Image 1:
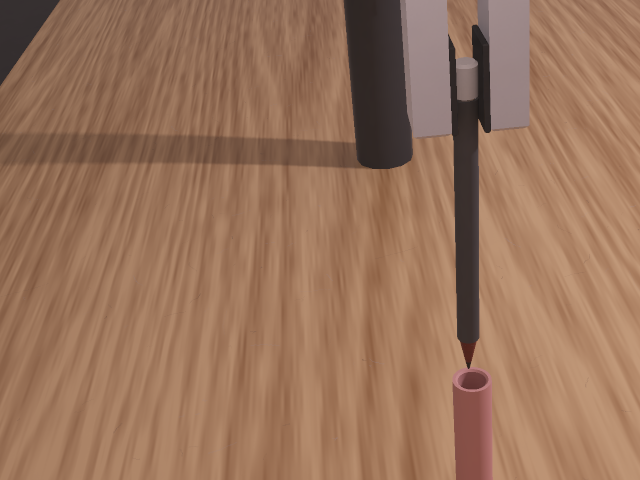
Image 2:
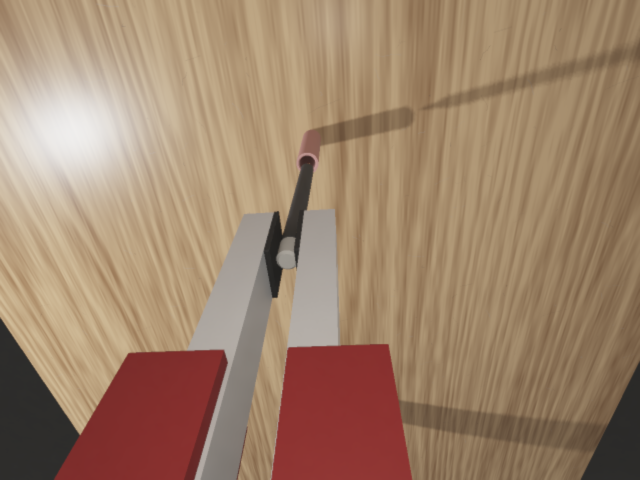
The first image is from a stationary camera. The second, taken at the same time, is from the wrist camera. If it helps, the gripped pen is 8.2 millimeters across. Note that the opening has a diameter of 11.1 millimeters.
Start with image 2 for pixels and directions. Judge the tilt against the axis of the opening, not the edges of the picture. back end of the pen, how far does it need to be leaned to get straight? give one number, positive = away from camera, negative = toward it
+2°

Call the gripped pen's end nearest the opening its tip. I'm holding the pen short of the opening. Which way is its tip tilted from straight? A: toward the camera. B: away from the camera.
B

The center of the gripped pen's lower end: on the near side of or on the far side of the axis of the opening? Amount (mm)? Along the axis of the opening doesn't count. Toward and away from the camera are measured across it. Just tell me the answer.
Near side, 3.5 mm

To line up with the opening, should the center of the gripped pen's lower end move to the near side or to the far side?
Far side

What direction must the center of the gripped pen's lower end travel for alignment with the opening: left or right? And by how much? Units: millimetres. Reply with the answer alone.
Left, 0.8 mm

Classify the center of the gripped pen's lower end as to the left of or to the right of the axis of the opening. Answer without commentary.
Right

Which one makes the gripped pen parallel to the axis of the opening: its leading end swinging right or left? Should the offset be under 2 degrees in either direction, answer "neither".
neither
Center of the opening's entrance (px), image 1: [471, 379]
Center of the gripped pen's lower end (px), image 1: [468, 368]
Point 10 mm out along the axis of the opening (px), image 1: [471, 358]
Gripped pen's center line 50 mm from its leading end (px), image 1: [467, 259]
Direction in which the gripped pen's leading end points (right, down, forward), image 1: [0.09, 0.84, 0.54]
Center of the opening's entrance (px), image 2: [307, 163]
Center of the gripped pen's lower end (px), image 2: [308, 162]
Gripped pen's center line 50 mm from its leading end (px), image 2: [302, 189]
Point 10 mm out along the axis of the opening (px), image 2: [306, 168]
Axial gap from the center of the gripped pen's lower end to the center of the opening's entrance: 8.1 mm
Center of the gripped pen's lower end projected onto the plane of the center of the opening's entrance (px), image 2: [309, 158]
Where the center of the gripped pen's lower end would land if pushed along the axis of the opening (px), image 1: [469, 384]
